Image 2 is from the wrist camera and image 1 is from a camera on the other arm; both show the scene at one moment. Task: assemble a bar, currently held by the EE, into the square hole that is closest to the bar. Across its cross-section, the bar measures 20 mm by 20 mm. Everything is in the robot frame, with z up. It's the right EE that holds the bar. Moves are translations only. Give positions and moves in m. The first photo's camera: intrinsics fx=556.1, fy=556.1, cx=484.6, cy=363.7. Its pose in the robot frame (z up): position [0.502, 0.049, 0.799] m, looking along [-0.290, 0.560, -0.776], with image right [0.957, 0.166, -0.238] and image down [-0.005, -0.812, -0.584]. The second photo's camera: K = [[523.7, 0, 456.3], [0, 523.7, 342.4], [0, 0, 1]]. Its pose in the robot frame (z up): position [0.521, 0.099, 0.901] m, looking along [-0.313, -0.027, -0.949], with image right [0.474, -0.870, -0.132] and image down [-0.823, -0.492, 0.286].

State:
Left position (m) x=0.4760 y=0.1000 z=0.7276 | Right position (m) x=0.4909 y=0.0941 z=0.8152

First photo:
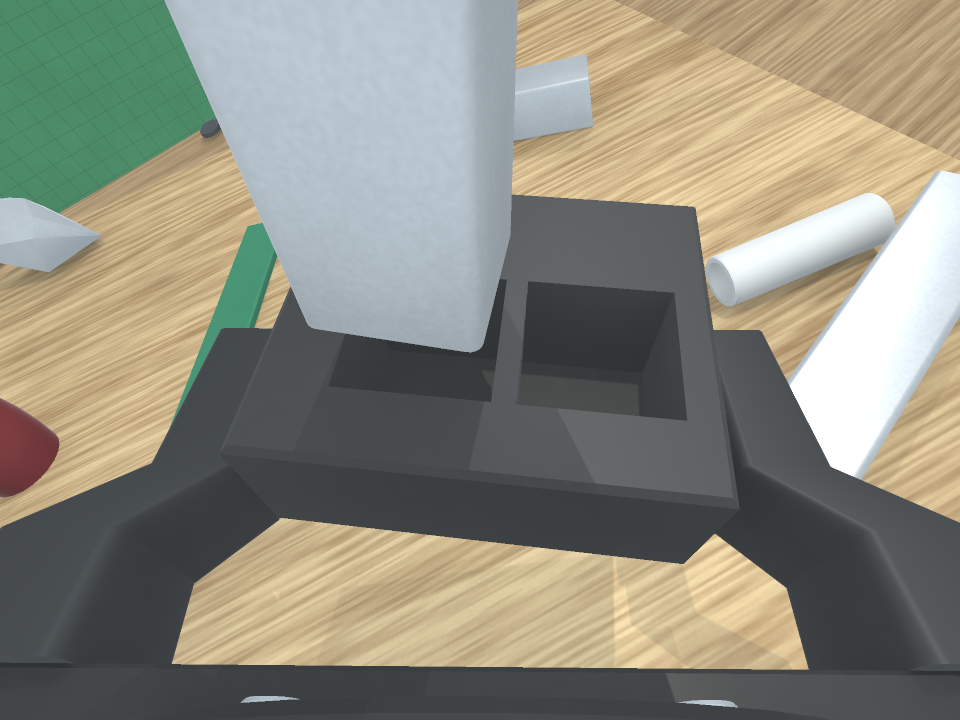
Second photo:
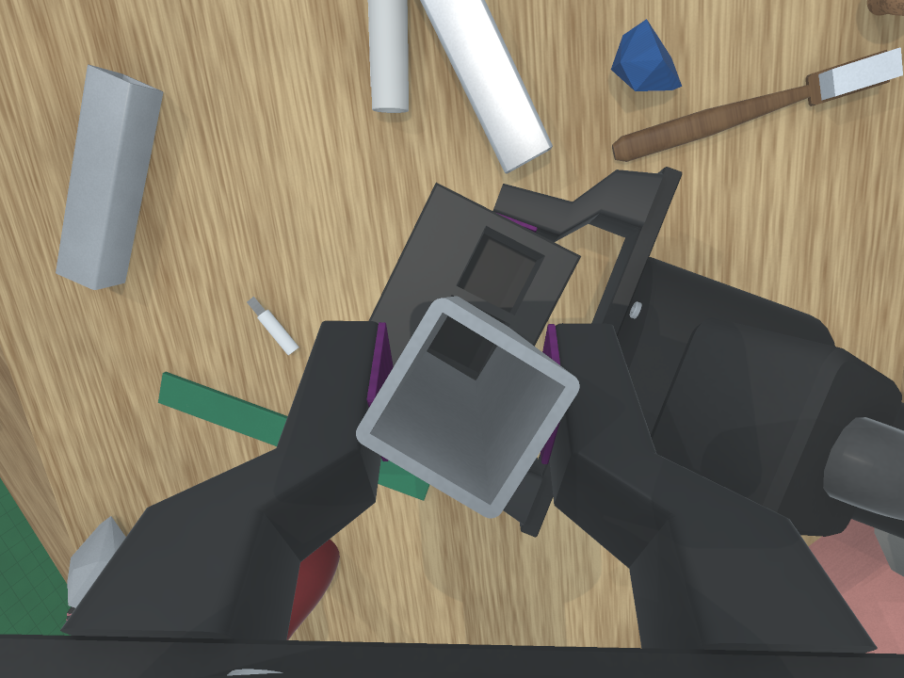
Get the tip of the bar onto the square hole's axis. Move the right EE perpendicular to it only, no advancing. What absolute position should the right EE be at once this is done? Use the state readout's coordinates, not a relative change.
x=0.4909 y=0.0941 z=0.8152
